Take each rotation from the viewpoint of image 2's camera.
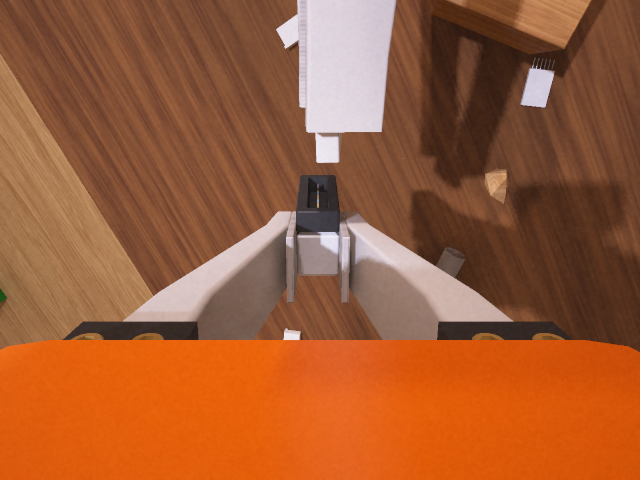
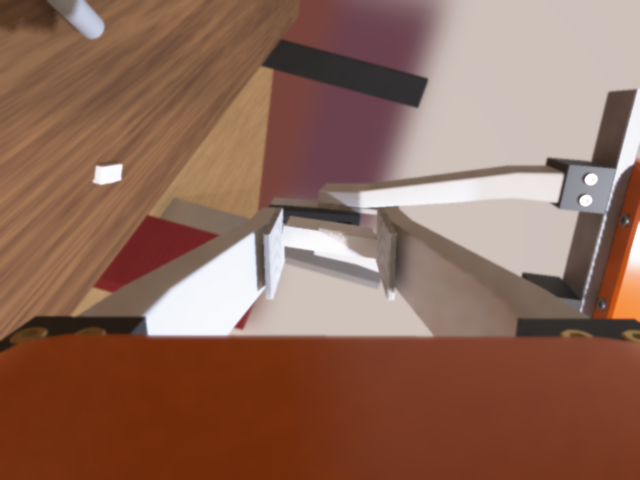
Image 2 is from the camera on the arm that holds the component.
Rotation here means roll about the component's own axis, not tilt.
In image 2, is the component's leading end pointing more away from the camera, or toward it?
away

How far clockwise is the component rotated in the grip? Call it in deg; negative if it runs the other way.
8.8
